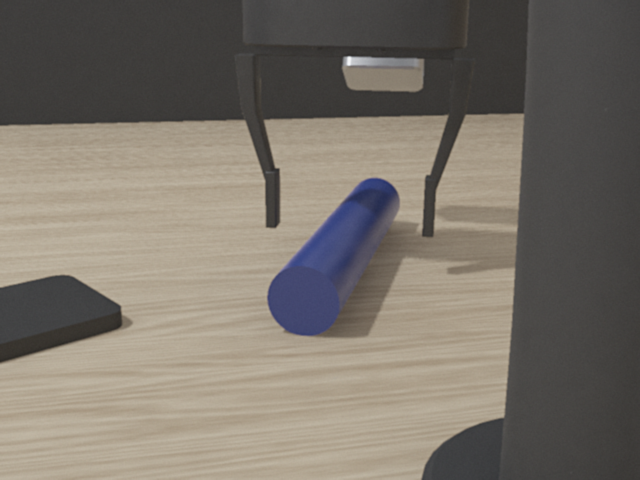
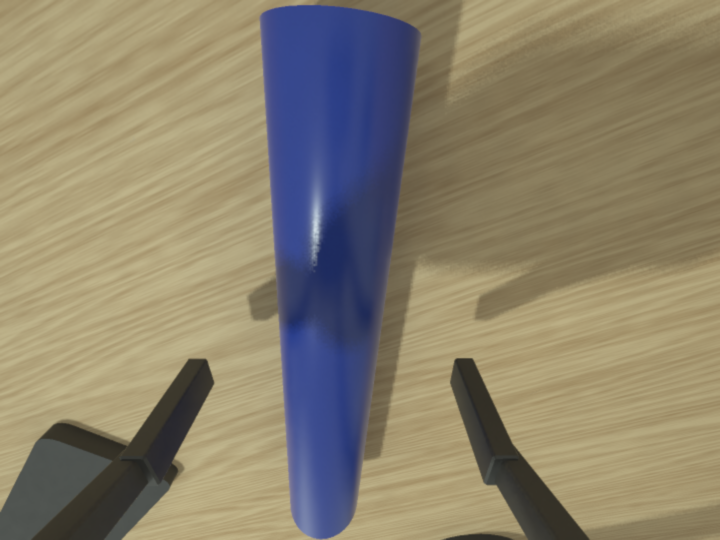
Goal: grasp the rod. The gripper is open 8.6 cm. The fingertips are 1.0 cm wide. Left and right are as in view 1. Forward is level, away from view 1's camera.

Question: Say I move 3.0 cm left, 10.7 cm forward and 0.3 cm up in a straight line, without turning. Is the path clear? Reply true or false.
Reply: false
